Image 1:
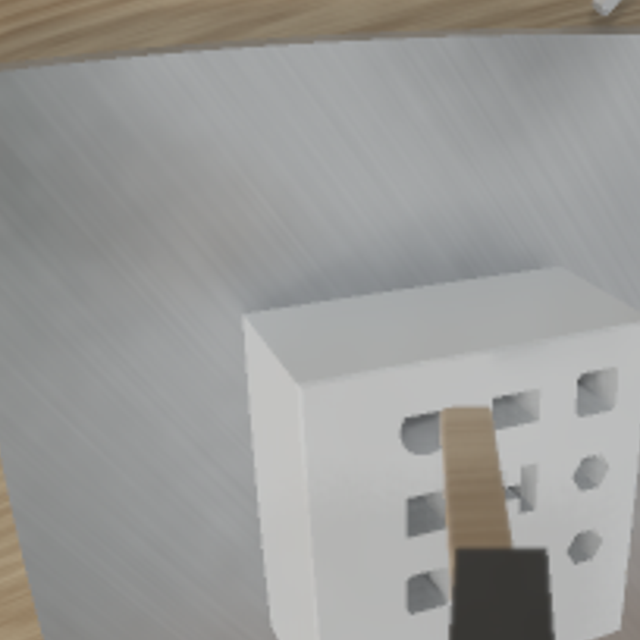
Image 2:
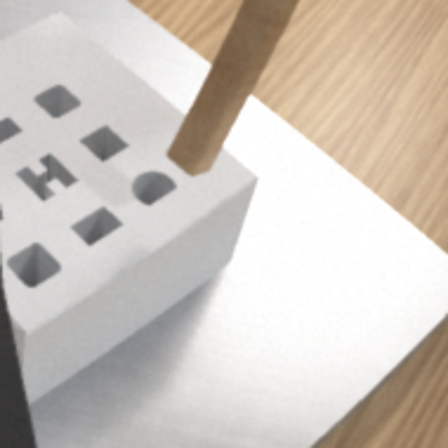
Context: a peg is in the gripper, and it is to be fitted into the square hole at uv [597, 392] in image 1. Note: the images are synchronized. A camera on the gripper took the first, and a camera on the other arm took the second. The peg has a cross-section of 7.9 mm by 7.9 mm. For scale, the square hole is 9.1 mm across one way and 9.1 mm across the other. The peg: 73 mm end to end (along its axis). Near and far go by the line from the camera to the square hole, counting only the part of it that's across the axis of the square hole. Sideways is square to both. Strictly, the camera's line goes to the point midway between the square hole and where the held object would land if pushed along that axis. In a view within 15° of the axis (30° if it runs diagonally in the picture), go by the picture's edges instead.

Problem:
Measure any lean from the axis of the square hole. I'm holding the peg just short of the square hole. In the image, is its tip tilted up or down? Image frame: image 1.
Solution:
Up

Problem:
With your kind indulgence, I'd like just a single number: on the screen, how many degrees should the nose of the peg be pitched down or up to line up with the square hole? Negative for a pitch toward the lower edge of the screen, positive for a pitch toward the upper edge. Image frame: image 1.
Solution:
-16°

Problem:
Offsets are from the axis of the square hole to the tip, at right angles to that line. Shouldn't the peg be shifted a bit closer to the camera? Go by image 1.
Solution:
No

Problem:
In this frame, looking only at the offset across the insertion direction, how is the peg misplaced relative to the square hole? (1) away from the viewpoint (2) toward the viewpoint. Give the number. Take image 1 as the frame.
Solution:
2

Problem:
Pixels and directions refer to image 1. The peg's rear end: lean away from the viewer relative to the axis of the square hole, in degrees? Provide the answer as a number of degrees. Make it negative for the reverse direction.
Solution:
-18

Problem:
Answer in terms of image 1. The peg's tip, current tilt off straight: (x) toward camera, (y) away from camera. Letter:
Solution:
y

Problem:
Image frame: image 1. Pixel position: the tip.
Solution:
(466, 429)

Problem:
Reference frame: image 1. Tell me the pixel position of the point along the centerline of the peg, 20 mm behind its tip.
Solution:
(473, 496)

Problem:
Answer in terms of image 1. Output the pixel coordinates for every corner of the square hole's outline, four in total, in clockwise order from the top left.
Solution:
(578, 374), (619, 365), (615, 409), (575, 418)

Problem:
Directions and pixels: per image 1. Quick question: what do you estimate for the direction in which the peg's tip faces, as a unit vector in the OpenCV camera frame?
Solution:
[-0.08, -0.39, 0.92]

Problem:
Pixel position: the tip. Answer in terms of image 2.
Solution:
(187, 162)

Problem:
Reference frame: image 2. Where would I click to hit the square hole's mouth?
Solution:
(33, 265)

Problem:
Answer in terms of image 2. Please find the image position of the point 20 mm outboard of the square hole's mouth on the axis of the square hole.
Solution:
(38, 204)

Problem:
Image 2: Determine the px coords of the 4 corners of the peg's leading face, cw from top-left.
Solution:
(163, 154), (185, 148), (211, 170), (191, 177)

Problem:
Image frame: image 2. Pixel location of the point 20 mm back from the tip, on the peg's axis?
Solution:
(229, 82)

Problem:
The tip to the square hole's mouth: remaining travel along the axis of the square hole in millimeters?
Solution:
15 mm

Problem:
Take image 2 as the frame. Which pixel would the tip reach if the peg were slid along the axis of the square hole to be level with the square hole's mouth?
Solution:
(176, 207)

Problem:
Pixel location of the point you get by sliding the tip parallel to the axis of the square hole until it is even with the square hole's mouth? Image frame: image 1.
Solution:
(426, 391)
